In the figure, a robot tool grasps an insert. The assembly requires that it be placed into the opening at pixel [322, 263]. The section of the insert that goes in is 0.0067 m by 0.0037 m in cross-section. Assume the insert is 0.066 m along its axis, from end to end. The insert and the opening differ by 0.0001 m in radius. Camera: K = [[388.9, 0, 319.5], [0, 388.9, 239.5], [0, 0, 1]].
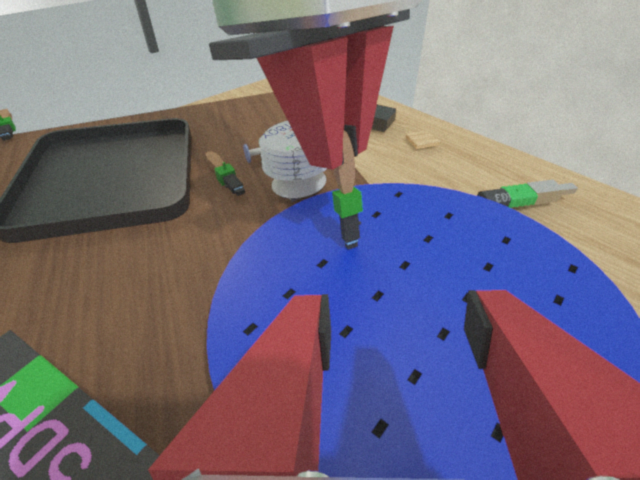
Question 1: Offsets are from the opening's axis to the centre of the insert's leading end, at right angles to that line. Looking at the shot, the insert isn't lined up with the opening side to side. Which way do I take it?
Left
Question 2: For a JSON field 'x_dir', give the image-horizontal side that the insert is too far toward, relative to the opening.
right
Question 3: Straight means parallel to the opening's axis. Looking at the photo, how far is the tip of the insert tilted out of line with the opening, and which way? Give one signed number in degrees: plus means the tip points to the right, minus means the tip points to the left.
7°
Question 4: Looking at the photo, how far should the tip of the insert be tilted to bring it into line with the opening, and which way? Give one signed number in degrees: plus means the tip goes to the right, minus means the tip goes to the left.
-7°
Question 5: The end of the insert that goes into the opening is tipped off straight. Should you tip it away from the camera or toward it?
away
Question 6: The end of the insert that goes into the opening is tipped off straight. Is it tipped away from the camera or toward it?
toward
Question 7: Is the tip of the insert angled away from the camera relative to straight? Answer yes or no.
no
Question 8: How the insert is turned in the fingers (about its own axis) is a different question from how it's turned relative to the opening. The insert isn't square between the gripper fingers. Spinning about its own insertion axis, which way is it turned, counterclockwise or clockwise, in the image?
clockwise
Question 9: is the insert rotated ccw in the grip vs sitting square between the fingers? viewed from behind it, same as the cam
no
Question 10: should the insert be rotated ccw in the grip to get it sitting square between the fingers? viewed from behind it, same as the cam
yes
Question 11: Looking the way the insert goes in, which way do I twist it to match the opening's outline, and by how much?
Counterclockwise, 27°
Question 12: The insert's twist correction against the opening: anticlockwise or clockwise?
The twist correction is anticlockwise.
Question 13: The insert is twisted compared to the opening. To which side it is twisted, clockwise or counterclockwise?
Clockwise
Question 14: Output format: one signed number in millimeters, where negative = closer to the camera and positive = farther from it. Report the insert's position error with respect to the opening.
13.4
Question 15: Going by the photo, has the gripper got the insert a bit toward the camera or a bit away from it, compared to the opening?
A bit away from the camera, 13.4 mm.
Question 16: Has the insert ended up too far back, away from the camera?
Yes
